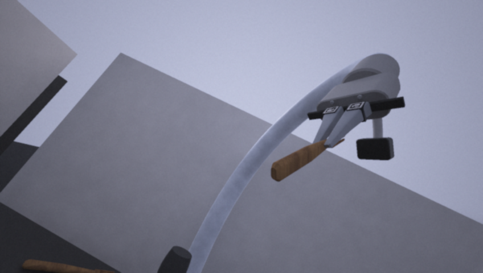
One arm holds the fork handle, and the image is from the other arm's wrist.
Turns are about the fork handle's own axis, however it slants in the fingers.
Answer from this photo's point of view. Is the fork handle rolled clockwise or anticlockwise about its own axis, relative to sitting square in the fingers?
Clockwise
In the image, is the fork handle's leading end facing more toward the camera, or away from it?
Toward
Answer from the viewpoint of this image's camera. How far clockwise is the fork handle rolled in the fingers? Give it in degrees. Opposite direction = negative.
13
